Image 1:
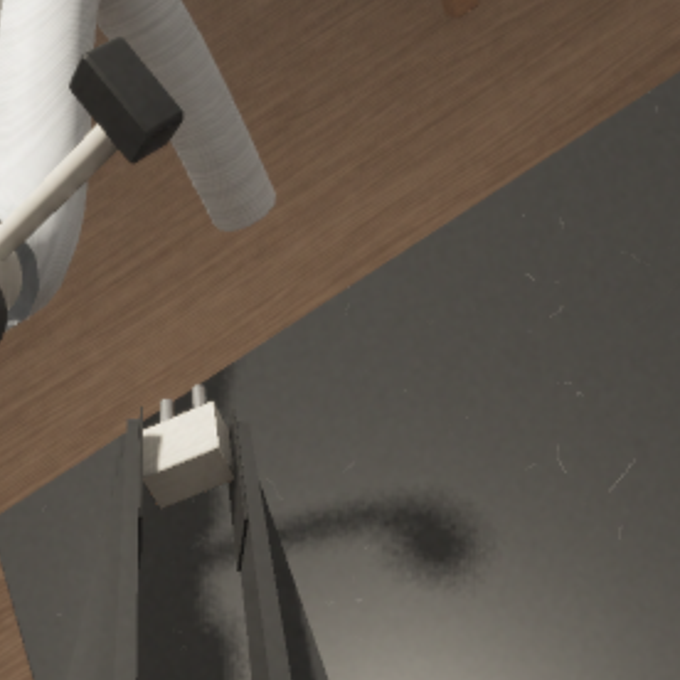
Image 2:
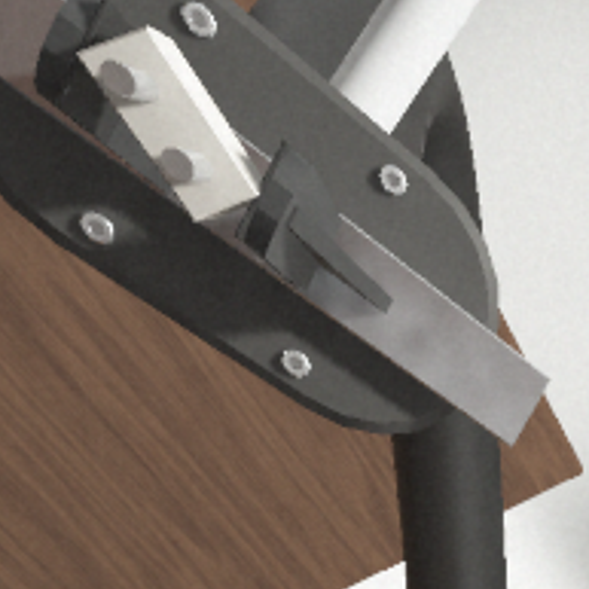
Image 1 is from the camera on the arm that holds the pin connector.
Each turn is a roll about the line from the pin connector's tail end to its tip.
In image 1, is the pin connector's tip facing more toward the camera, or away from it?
away
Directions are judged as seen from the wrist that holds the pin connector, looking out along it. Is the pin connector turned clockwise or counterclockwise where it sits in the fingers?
counterclockwise
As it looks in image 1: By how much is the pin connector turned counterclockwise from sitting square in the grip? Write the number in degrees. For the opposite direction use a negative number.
28.5
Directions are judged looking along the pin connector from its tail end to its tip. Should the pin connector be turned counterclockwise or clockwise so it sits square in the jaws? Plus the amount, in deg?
clockwise, 28.5°
